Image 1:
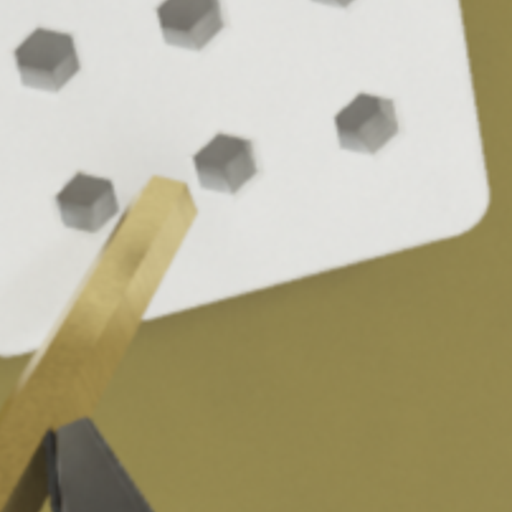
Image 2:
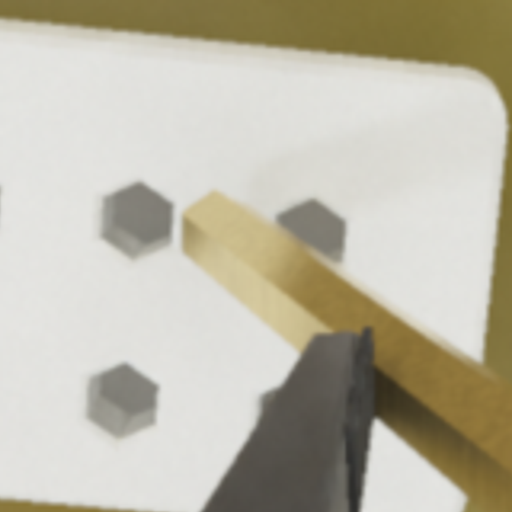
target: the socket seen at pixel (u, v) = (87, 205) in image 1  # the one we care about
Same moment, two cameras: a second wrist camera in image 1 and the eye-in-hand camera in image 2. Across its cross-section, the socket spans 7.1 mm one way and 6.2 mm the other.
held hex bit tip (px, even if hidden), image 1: (166, 202)
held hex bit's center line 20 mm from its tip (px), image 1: (112, 296)
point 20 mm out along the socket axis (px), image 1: (105, 284)
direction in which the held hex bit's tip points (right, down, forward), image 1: [0.34, -0.50, 0.80]
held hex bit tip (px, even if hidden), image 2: (214, 227)
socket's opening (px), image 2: (309, 239)
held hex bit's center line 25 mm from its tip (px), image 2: (310, 300)
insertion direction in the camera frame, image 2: [-0.03, -0.14, 0.99]
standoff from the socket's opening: 3.2 mm
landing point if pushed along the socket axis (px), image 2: (218, 221)
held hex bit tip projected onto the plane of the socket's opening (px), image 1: (162, 191)

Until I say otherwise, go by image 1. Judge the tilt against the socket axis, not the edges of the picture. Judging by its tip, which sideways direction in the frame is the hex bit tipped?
Right

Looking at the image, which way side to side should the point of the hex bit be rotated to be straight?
Left

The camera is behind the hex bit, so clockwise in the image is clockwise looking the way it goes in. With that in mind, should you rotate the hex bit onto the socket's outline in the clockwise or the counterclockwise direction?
Rotate it in the clockwise direction.

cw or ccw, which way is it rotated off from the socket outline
ccw

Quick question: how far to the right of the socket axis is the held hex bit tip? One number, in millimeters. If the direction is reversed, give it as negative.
7.8

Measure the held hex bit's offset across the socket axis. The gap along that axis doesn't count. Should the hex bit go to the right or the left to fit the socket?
It should go to the left.
